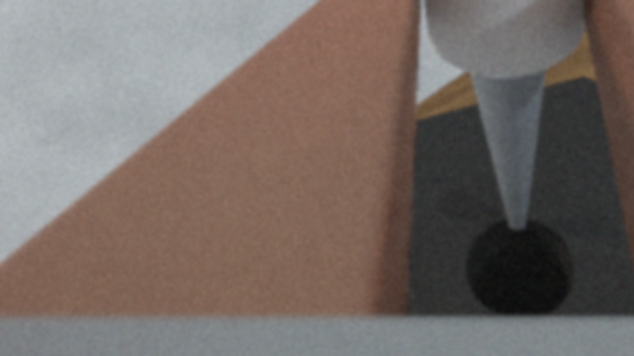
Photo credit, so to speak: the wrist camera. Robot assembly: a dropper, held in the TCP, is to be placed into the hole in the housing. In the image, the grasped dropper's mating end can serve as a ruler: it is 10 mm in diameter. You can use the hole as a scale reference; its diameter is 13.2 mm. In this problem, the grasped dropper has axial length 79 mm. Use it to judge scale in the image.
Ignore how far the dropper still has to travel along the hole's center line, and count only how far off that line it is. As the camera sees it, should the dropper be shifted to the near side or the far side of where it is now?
the near side
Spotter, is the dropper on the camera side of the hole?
No
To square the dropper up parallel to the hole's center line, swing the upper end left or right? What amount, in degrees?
right, 6°
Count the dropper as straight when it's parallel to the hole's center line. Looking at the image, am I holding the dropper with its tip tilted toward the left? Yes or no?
No
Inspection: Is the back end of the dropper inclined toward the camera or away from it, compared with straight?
The back end is inclined 15° away from the camera.
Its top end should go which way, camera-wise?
Toward the camera.
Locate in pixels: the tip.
(517, 223)
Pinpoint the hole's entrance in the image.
(519, 267)
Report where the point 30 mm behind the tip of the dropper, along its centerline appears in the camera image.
(505, 23)
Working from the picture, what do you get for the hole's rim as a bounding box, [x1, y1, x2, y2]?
[465, 218, 573, 320]
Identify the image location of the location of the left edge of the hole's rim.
(466, 261)
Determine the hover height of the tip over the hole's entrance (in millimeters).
1 mm
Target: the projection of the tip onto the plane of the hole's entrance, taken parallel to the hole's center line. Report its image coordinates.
(516, 229)
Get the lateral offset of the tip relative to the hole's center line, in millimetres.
5 mm
